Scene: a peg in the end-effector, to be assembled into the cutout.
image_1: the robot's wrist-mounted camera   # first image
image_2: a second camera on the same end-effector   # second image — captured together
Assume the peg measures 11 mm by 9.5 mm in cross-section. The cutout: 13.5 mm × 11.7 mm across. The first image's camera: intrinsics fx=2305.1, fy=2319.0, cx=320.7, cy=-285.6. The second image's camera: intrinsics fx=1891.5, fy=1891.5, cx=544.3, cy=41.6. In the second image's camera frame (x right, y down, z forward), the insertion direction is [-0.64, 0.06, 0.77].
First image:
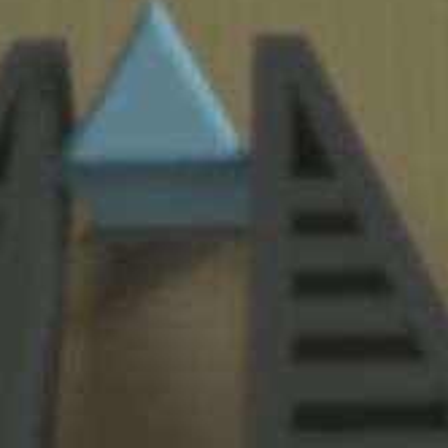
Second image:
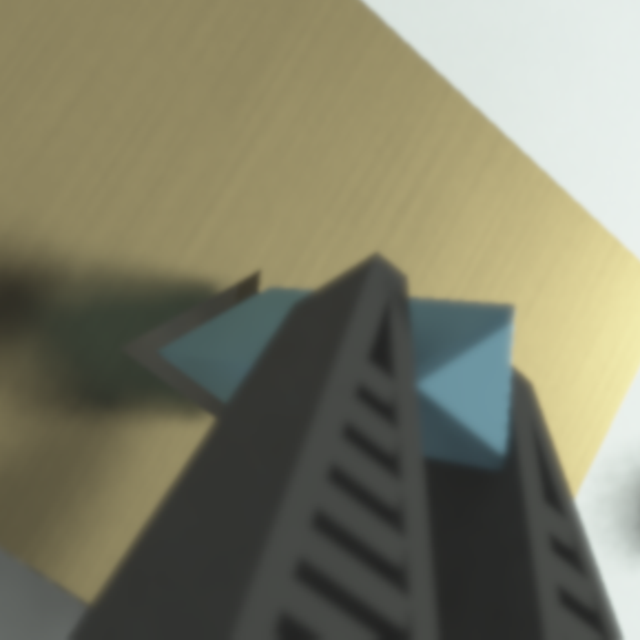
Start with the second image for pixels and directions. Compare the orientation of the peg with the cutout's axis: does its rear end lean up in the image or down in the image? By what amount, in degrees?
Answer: 0°
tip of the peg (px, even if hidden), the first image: [187, 176]
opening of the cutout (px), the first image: [180, 182]
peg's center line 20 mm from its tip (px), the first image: [167, 138]
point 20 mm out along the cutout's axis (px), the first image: [159, 145]
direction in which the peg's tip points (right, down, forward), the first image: [0.00, 0.30, 0.95]
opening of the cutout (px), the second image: [210, 352]
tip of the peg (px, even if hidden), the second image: [224, 354]
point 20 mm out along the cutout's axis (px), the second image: [354, 371]
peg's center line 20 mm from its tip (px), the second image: [371, 373]
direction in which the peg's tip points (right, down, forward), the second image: [-0.64, 0.06, 0.77]
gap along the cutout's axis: 0.12 cm
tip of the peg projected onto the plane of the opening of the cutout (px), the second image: [216, 353]
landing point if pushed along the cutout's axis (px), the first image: [188, 178]
